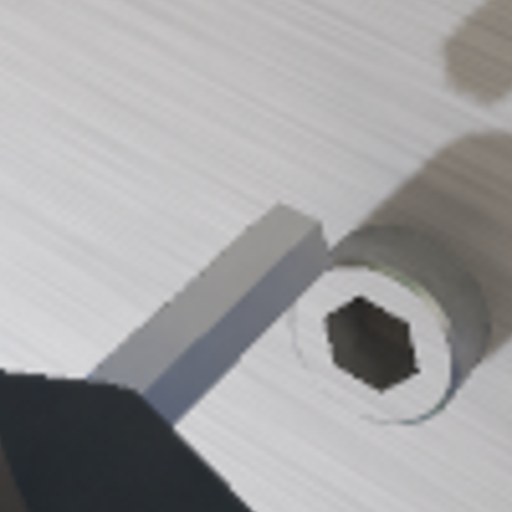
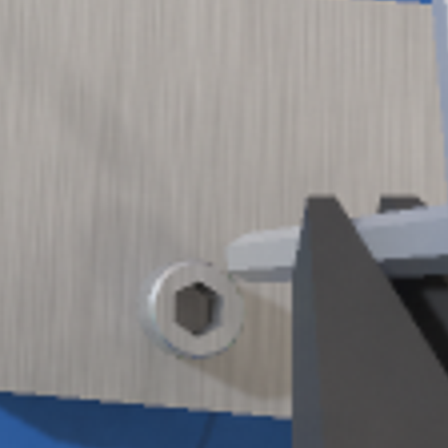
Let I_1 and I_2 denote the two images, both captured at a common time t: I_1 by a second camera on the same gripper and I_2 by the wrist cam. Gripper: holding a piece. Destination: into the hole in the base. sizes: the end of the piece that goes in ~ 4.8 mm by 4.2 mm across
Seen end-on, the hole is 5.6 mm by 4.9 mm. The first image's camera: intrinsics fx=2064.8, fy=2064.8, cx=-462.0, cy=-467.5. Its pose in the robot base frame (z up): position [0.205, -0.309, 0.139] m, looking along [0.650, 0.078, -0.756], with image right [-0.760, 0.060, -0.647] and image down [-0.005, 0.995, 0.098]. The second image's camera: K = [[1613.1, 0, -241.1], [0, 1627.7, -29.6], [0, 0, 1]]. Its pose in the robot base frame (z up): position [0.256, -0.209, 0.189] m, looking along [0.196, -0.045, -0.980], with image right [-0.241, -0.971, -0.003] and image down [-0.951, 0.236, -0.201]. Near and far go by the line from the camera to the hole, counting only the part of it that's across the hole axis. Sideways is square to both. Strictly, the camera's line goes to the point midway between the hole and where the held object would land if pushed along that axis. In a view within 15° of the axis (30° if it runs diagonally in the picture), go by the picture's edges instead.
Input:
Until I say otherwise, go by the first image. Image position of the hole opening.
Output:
[370, 344]
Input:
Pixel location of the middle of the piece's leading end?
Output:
[293, 241]
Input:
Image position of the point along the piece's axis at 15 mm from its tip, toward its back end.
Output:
[186, 345]
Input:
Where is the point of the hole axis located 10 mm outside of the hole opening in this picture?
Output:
[306, 418]
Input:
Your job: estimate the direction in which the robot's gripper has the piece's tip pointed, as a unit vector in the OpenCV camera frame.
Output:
[0.65, -0.10, 0.76]
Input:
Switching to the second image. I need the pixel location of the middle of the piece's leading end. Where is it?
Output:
[247, 258]
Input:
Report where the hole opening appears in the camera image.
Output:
[198, 309]
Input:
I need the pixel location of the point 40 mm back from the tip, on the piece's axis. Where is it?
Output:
[402, 243]
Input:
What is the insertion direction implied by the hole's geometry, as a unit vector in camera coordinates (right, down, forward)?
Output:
[0.00, 0.20, 0.98]
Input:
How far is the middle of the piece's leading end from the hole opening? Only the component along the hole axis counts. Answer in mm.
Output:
1.5 mm
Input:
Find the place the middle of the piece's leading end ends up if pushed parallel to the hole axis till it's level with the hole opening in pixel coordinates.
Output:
[242, 258]
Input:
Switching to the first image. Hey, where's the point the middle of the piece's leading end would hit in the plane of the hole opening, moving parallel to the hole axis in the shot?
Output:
[303, 232]
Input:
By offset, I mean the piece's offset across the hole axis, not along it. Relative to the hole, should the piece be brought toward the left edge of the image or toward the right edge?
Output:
It should be brought toward the right edge.
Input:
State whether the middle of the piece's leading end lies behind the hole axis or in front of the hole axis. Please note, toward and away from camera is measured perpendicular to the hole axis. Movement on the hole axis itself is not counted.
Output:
In front
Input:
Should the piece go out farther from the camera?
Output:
Yes
